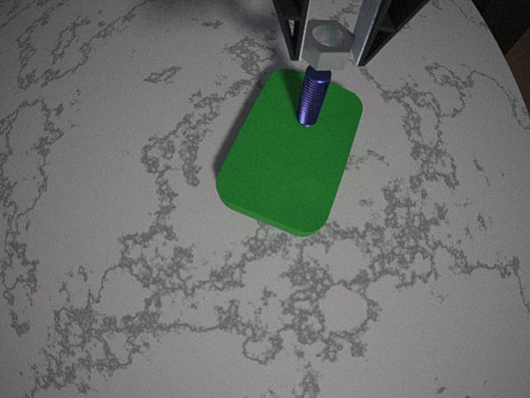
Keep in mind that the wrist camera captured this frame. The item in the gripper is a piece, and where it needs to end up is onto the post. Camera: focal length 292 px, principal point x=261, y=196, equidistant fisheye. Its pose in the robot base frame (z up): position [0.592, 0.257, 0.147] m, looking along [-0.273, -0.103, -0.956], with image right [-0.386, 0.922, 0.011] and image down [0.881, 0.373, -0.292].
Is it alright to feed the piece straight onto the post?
Yes. It's lined up and straight, so guide it straight on.
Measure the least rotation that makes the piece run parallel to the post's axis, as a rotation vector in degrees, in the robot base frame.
[0, 0, 0]
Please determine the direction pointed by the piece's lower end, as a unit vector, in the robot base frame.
[0.00, 0.00, -1.00]
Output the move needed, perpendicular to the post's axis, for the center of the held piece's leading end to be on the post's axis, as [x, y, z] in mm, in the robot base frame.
[-0.2, -0.1, 0.0]
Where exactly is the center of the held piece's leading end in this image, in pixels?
x=324, y=53
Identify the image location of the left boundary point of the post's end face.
x=306, y=68
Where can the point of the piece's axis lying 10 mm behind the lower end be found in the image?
x=328, y=35
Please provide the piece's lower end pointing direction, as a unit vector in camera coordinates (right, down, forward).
[-0.01, 0.29, 0.96]
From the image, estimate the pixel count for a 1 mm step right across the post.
2.3
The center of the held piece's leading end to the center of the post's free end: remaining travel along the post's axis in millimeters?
12.1 mm
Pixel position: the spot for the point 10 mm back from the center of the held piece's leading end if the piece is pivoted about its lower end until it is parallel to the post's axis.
x=328, y=35
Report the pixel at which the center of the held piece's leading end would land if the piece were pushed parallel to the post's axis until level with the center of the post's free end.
x=319, y=72
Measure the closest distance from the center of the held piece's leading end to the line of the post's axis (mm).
0.2 mm
